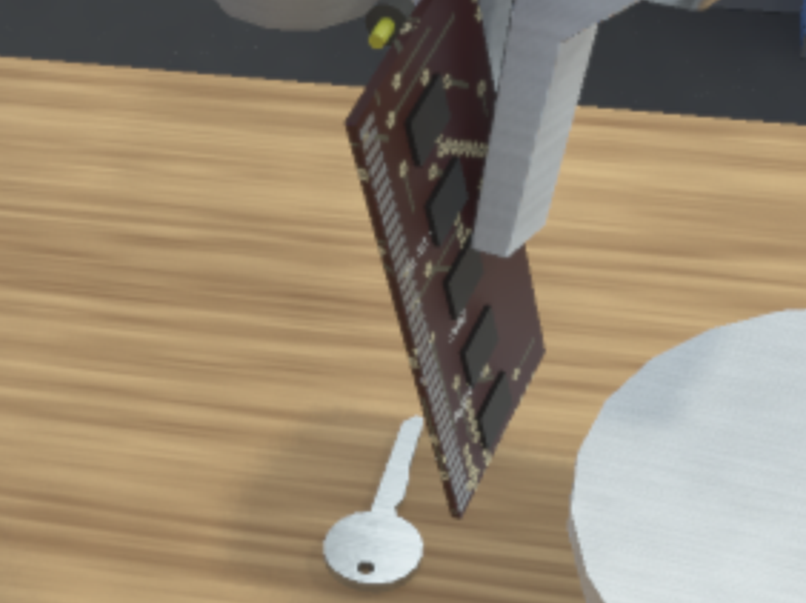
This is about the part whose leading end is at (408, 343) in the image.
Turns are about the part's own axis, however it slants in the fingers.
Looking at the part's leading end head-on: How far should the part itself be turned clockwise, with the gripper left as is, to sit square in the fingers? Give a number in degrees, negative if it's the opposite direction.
8
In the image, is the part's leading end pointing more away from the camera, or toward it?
toward
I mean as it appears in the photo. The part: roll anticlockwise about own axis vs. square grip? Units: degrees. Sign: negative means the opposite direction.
8
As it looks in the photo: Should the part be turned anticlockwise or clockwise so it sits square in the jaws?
clockwise
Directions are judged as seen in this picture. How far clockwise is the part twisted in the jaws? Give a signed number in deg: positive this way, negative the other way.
-8
